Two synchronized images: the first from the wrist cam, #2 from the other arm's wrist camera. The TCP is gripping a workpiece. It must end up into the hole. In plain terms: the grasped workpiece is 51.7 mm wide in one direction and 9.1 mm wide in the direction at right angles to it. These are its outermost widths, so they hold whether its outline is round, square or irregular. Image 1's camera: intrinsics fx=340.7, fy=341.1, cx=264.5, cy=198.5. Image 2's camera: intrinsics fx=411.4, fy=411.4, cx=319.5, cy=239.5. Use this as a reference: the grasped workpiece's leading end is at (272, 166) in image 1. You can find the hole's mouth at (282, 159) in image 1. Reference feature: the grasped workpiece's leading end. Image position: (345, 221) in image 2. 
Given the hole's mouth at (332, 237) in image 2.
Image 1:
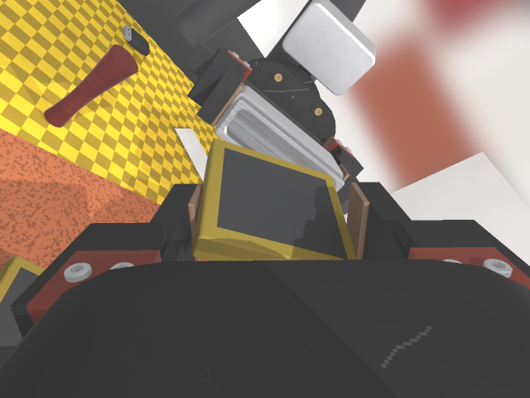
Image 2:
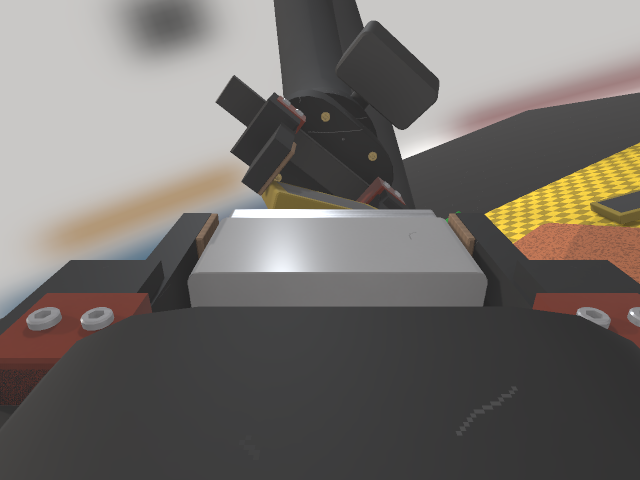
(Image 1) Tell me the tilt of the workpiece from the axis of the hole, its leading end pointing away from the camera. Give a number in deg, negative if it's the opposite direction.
-16
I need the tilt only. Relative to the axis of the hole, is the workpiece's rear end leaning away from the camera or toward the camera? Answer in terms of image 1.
away
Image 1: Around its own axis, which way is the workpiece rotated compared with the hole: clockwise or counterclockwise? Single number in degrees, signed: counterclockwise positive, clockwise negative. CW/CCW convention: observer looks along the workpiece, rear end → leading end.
17
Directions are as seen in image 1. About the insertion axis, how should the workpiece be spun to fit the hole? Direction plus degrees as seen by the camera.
CW 17°
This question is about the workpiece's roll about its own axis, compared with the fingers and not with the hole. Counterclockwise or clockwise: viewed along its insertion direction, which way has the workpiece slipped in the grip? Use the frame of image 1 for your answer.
It has slipped clockwise in the grip.
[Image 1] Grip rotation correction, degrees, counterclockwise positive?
+23°
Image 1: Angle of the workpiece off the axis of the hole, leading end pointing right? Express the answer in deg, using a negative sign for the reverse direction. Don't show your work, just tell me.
0
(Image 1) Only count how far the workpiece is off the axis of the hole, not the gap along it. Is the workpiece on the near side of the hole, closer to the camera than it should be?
Yes
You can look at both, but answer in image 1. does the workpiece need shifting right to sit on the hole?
yes
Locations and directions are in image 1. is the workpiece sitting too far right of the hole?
no
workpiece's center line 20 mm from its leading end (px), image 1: (274, 197)
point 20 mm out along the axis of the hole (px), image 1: (284, 174)
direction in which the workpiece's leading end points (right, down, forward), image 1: [-0.04, -0.65, 0.76]
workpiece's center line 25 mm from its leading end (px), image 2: (329, 210)
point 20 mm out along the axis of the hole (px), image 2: (330, 213)
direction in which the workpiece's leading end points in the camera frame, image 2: [0.20, 0.23, -0.95]
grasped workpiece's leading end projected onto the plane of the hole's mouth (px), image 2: (348, 241)
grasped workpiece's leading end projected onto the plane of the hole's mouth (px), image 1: (271, 154)
